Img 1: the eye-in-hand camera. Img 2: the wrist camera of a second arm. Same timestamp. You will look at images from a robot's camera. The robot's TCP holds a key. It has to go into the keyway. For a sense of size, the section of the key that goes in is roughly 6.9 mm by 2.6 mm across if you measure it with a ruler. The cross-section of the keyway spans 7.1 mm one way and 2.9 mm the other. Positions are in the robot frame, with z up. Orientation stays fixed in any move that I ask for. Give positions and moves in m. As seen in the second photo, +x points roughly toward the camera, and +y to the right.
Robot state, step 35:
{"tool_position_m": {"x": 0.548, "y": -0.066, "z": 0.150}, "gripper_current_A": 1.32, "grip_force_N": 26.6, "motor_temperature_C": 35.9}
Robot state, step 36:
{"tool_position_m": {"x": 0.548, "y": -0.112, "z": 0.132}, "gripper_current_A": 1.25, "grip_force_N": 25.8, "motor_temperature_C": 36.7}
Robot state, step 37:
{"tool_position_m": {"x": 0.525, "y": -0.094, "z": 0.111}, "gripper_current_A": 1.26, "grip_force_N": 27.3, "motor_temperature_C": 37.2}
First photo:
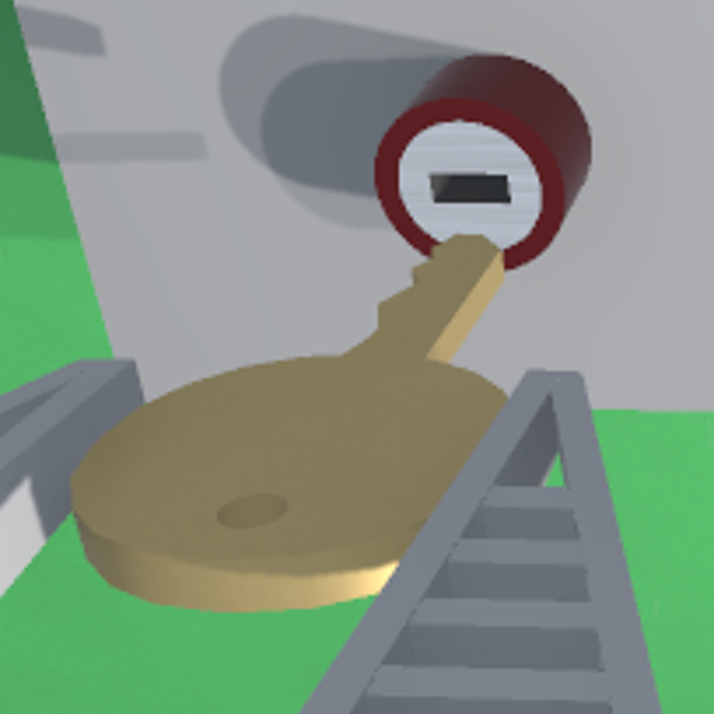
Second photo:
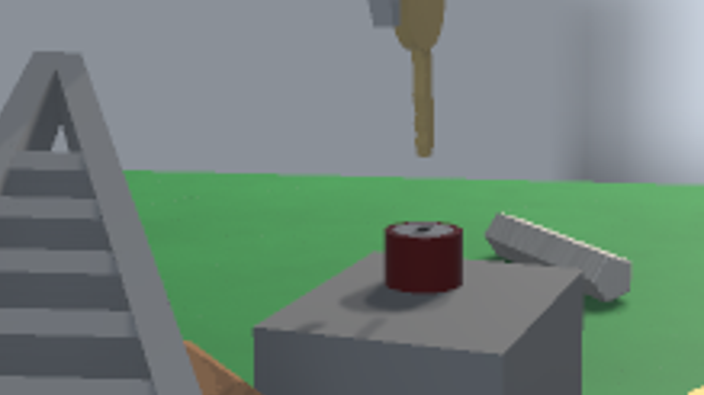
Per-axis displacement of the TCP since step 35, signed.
{"x": -0.023, "y": -0.028, "z": -0.039}
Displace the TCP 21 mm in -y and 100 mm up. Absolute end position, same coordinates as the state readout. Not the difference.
{"x": 0.525, "y": -0.115, "z": 0.211}
